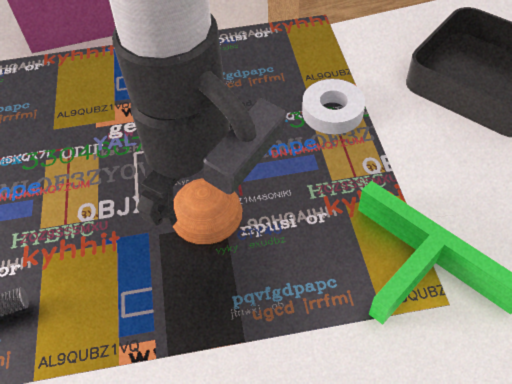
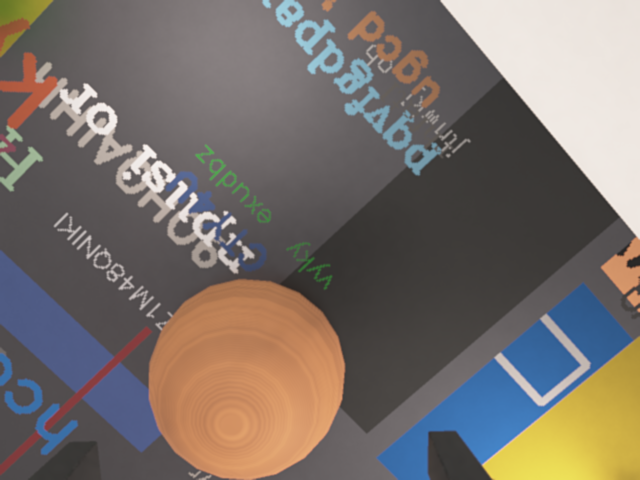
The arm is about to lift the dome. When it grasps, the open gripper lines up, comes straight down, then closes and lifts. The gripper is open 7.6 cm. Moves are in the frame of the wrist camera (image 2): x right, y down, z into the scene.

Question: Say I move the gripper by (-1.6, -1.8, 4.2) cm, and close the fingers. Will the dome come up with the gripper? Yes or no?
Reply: No

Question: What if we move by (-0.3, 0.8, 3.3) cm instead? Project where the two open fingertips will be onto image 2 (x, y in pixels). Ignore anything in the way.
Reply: (143, 434) and (390, 427)
